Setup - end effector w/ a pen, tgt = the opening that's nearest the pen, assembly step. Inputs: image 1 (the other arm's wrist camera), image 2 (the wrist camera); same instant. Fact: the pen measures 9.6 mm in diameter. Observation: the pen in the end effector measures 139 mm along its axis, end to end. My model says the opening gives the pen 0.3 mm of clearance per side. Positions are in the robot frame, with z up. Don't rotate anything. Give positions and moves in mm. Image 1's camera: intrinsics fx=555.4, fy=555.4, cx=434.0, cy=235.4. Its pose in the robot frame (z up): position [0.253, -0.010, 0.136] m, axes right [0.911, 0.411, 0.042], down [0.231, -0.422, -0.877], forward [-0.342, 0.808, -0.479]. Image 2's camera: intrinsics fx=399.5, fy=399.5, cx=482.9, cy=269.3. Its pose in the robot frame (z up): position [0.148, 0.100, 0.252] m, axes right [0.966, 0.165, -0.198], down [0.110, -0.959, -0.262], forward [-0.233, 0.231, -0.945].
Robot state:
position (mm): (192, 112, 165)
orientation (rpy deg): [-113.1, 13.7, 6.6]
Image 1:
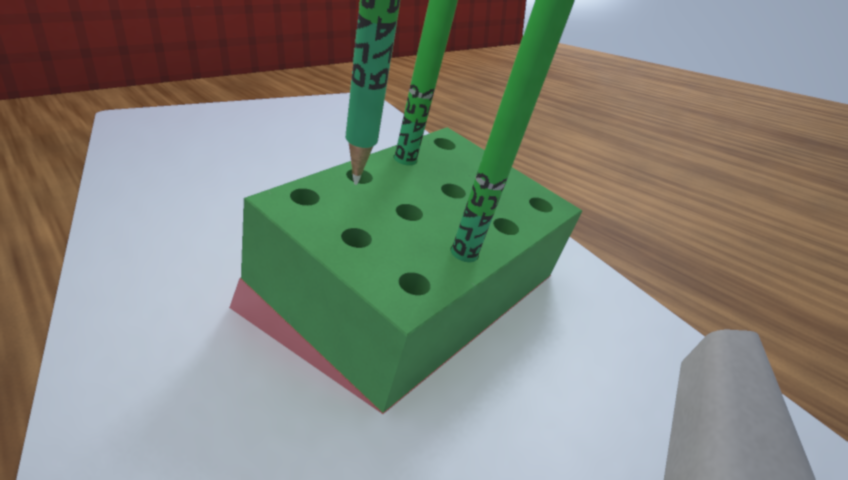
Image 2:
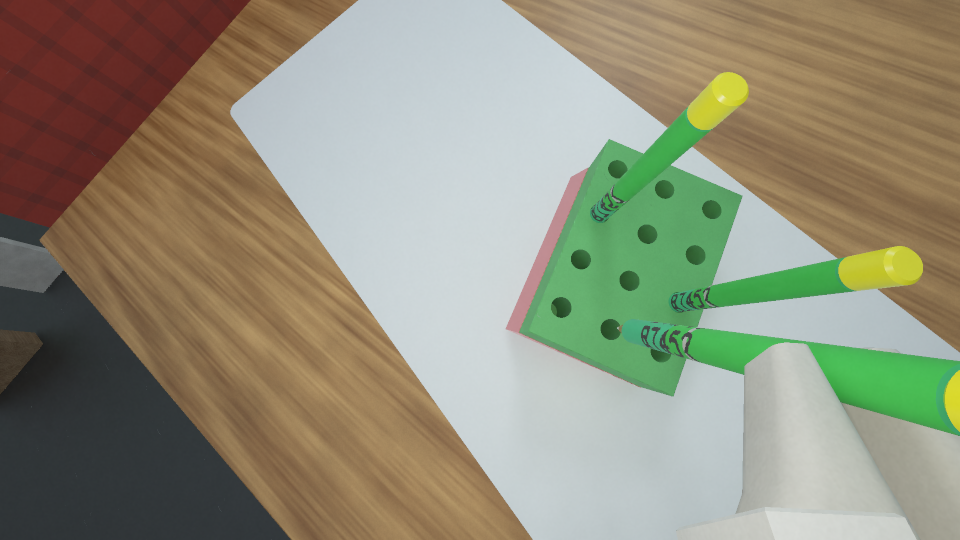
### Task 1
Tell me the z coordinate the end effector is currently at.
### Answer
165
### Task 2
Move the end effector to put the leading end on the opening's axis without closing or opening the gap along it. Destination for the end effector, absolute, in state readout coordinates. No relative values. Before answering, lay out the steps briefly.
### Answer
Now at (192, 112, 165)
Move by (4, 0, -1)
x: 192 + 4 = 196
y: 112 + 0 = 112
z: 165 - 1 = 164
Answer: (196, 112, 164)
